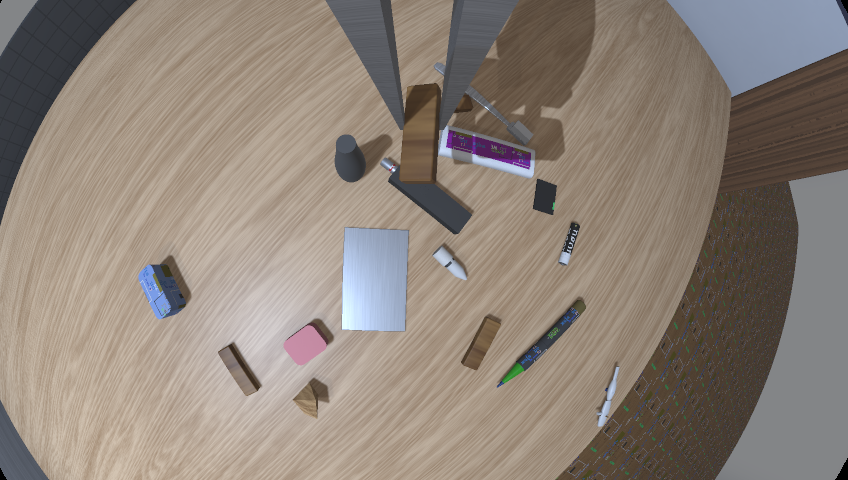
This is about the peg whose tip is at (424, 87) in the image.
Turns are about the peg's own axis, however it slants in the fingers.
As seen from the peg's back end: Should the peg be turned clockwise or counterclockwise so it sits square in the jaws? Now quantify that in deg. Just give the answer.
18.9° clockwise
